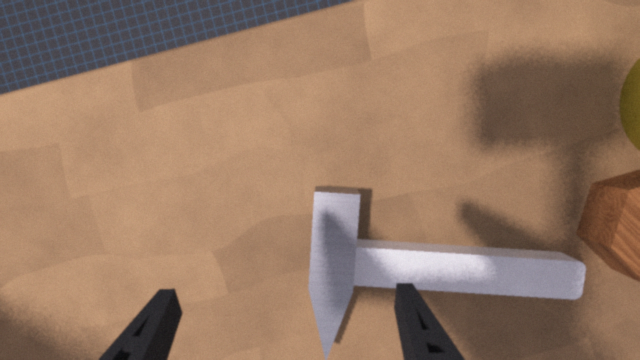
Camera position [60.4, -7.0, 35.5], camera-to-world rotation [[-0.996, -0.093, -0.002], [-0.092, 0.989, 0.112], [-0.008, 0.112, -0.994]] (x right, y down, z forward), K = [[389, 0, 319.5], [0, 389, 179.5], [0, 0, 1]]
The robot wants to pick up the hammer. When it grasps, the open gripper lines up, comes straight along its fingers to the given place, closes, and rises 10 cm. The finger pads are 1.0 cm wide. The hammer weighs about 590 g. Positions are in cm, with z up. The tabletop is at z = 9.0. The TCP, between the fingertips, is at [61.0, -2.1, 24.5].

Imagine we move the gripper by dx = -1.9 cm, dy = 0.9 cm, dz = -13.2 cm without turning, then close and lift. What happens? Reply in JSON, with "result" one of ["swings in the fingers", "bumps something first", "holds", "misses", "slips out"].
{"result": "holds"}

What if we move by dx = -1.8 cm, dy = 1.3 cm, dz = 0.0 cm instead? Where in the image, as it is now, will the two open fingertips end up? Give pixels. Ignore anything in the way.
[236, 348] and [449, 343]

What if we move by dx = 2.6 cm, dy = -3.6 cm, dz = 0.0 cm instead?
[94, 171] and [318, 165]

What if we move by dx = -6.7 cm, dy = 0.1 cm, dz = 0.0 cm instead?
[404, 326] and [621, 321]

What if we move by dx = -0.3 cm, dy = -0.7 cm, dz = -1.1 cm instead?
[203, 268] and [401, 263]

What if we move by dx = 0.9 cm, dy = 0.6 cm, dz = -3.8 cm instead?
[190, 272] and [352, 268]

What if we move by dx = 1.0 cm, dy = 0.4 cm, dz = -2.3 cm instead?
[175, 282] and [354, 278]

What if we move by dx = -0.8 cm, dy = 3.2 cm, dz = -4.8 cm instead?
[236, 326] and [385, 322]
